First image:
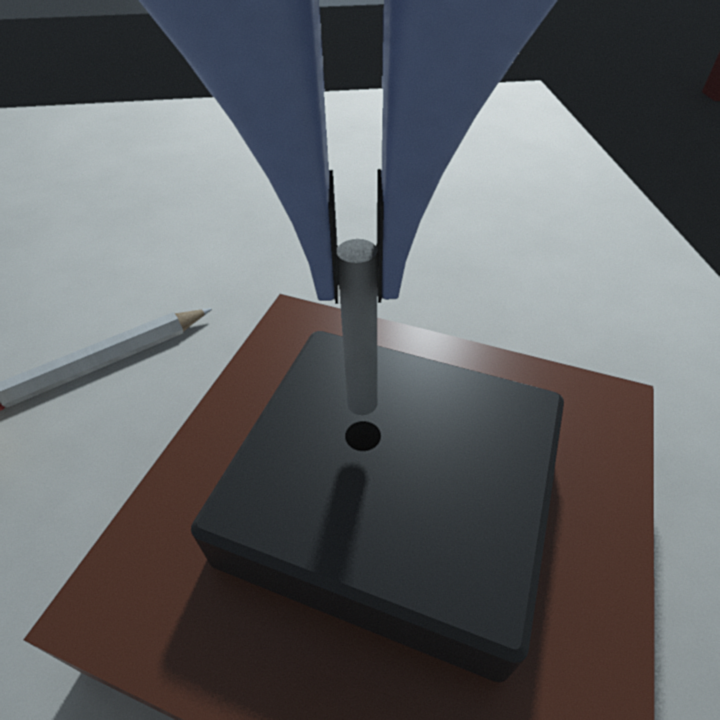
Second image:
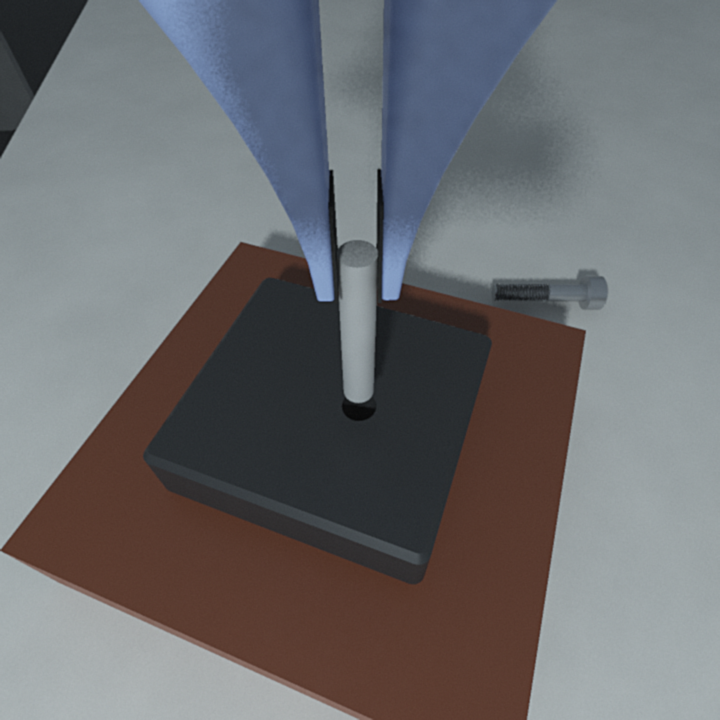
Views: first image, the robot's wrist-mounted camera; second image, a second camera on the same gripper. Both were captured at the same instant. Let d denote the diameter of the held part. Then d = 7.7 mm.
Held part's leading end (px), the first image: (362,403)
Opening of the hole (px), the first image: (363,435)
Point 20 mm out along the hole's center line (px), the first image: (362,388)
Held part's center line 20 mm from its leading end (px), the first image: (360,347)
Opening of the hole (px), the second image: (359,406)
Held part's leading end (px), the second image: (358,390)
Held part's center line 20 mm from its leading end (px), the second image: (358,341)
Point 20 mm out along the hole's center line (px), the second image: (357,363)
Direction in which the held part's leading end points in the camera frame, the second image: [0.00, 0.60, 0.80]
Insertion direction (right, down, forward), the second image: [0.01, 0.60, 0.80]
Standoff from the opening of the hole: 11.3 mm
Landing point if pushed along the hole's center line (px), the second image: (359,412)
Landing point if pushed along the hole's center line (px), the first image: (362,428)
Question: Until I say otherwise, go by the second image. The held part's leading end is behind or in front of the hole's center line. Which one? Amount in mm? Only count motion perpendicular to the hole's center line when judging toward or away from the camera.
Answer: 2.2 mm in front
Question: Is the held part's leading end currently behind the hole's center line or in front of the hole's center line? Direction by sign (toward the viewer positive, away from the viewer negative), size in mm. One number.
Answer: 2.2
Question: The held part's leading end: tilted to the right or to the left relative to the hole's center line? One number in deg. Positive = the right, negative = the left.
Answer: -1
